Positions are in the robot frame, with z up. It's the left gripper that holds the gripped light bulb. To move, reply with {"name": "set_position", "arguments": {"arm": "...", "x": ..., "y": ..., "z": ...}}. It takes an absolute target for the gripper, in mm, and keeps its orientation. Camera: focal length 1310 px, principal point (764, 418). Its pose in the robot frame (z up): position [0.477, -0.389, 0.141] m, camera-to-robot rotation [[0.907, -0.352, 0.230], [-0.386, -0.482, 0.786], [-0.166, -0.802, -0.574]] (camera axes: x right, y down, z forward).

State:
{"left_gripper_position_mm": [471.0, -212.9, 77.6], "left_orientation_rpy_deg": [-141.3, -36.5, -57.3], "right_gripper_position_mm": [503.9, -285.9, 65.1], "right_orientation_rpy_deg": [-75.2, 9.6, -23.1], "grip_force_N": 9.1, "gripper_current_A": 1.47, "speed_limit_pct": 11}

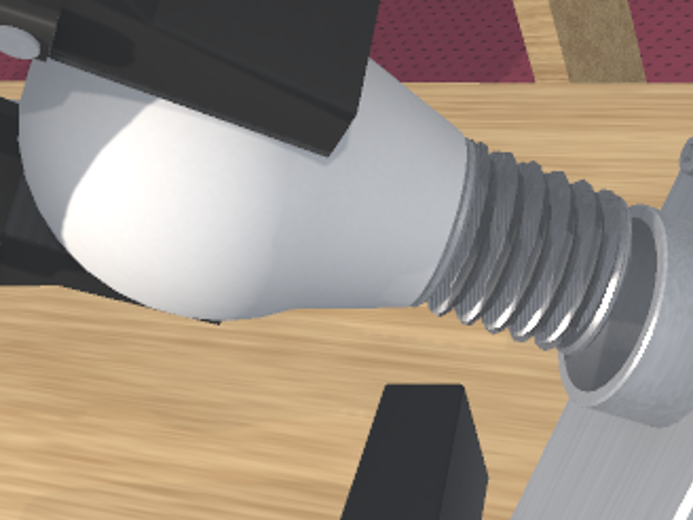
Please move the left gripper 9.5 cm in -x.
{"name": "set_position", "arguments": {"arm": "left", "x": 376.0, "y": -212.9, "z": 77.6}}
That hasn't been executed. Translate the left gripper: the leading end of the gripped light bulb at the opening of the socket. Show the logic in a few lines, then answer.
Now at [471.0, -212.9, 77.6]
Move by [0.3, -3.0, -3.5]
x: 471.0 + 0.3 = 471.3
y: -212.9 - 3.0 = -215.9
z: 77.6 - 3.5 = 74.1
So: {"name": "set_position", "arguments": {"arm": "left", "x": 471.3, "y": -215.9, "z": 74.1}}
